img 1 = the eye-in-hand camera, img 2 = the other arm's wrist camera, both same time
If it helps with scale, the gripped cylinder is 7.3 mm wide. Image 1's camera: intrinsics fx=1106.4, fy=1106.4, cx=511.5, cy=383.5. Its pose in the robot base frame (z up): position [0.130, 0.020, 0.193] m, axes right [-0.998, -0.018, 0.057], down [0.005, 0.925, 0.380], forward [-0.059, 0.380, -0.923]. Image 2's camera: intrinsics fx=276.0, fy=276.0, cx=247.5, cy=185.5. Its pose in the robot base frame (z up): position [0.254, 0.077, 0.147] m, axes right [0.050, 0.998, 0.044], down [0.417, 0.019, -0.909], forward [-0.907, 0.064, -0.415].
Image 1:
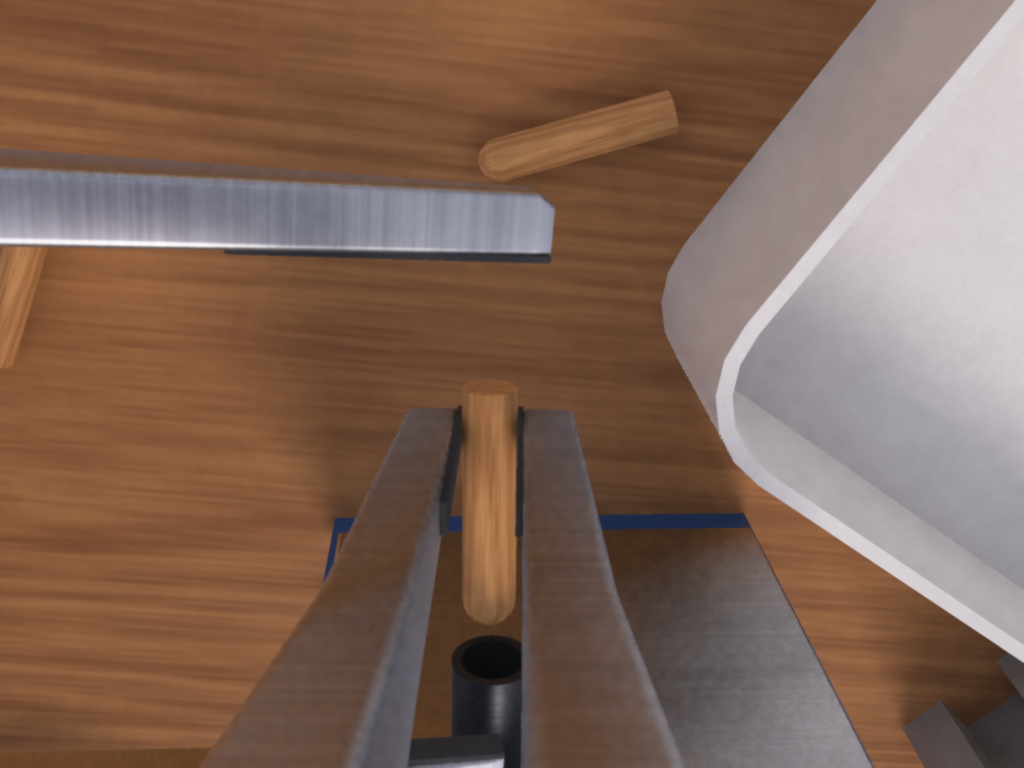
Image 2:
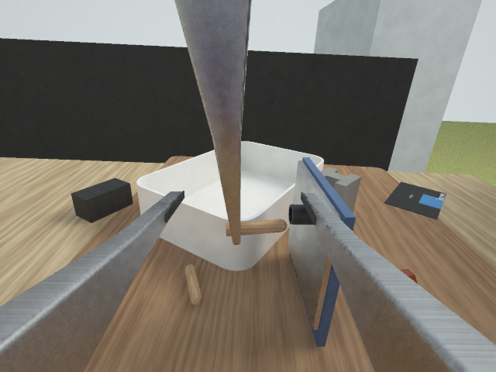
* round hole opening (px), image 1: (492, 659)
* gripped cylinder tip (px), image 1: (488, 621)
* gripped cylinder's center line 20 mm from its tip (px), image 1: (489, 487)
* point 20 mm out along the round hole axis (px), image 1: (494, 528)
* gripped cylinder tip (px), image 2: (286, 225)
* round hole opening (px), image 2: (290, 214)
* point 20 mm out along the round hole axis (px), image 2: (254, 213)
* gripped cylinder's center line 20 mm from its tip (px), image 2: (251, 227)
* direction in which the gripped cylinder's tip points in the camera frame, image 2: [1.00, -0.07, 0.02]
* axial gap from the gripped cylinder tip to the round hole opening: 1.4 mm
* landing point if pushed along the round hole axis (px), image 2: (289, 225)
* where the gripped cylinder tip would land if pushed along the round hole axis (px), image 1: (488, 629)
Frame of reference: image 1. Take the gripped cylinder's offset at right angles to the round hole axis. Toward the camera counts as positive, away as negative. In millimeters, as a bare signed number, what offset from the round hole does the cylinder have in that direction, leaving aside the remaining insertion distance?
-6.8
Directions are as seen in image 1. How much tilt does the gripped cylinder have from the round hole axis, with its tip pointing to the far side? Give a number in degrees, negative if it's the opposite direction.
-6
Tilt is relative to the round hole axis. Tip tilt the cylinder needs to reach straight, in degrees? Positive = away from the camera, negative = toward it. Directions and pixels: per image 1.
+6°
